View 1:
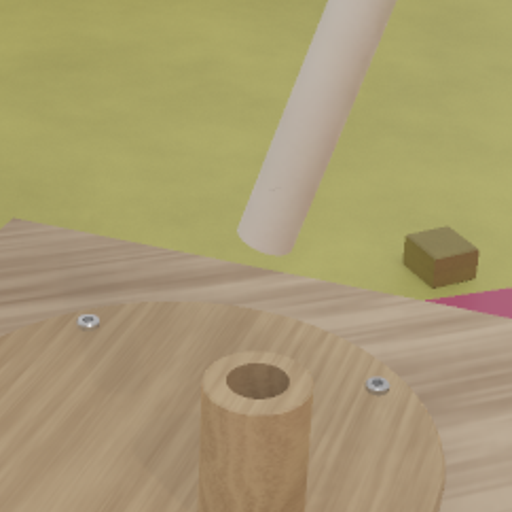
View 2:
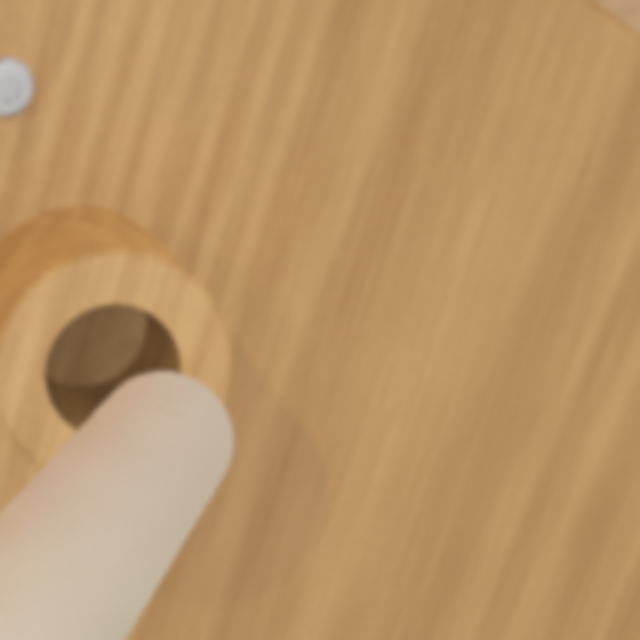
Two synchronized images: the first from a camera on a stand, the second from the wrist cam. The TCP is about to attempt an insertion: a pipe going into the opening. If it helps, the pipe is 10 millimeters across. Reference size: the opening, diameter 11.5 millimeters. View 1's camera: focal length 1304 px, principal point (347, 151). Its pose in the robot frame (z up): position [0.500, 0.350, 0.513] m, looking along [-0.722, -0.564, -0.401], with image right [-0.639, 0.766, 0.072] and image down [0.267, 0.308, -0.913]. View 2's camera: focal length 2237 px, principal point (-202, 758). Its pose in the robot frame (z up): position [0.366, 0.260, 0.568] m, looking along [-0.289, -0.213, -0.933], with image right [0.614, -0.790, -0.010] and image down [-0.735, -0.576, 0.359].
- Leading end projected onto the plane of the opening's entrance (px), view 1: (257, 383)
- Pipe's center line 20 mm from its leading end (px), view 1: (306, 138)

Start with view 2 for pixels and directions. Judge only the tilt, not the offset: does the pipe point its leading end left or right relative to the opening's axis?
Right
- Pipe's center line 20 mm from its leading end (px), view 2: (113, 507)

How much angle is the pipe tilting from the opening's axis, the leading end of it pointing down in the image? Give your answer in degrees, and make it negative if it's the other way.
0
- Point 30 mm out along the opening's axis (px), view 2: (163, 455)
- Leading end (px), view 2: (162, 441)
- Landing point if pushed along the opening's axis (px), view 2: (113, 362)

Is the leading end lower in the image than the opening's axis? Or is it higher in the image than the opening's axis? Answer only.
Higher

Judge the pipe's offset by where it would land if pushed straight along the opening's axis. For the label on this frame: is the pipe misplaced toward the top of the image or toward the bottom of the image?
Top
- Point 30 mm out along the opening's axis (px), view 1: (265, 232)
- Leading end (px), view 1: (265, 238)
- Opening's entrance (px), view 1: (258, 380)
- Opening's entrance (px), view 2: (112, 372)
